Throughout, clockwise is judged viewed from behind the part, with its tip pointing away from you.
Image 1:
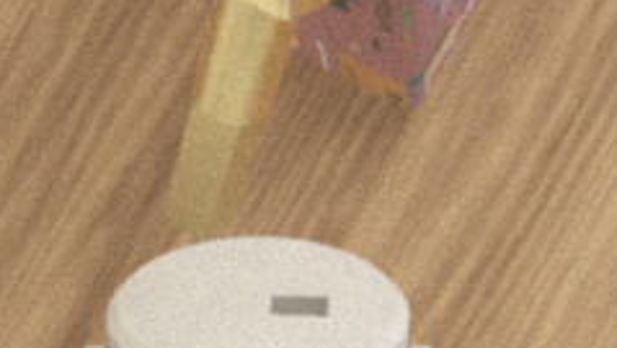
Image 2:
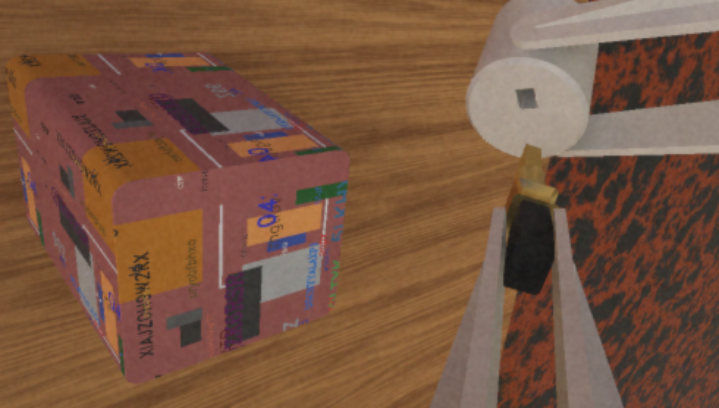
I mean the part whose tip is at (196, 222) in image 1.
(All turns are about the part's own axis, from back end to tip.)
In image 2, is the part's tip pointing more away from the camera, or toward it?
Away
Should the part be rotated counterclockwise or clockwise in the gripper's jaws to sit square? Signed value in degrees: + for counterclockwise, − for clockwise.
18
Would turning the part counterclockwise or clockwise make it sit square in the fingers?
Counterclockwise
